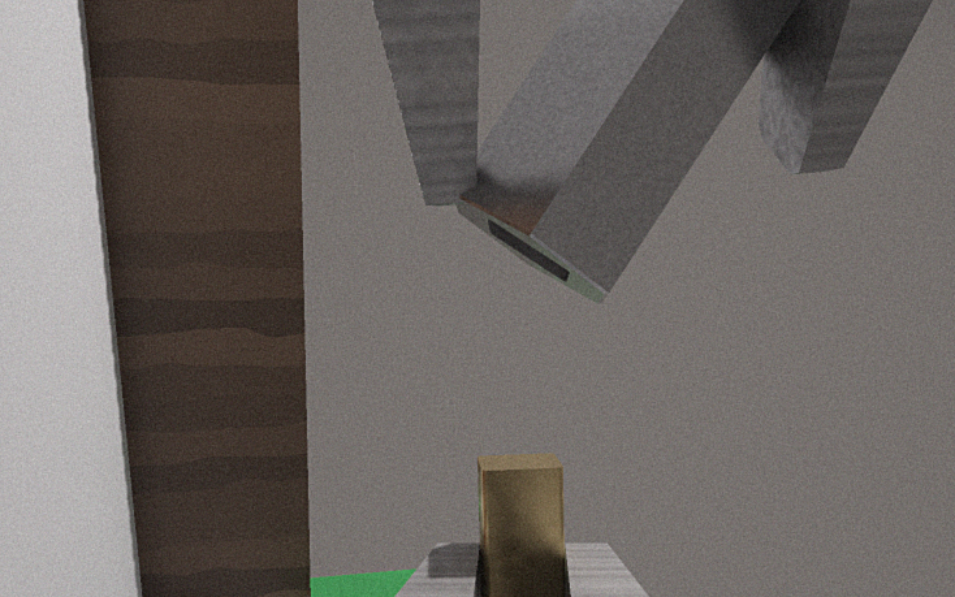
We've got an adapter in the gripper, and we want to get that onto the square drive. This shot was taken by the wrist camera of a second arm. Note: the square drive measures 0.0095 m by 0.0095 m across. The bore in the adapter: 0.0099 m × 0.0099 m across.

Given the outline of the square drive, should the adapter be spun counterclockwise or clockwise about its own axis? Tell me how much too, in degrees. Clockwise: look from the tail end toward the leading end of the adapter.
counterclockwise, 8 degrees
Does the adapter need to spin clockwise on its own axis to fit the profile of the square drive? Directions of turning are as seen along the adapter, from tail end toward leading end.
no
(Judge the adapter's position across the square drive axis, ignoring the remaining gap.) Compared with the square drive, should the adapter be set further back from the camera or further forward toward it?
Further back
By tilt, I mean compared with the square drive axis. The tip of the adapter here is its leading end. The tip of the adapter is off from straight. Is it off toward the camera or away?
toward
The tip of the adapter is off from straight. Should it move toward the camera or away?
away
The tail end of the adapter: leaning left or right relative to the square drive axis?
right
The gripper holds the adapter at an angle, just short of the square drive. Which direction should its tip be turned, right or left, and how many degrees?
Right, 34 degrees
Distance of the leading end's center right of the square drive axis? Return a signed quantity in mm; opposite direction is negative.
+1.5
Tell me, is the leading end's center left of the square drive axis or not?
no
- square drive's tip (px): (519, 461)
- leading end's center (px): (528, 251)
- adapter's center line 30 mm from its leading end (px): (684, 14)
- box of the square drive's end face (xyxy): [477, 452, 564, 470]
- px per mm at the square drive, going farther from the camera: 1.6
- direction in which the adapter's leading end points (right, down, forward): [-0.55, 0.84, -0.02]
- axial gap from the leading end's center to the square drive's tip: 24.8 mm
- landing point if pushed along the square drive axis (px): (533, 483)
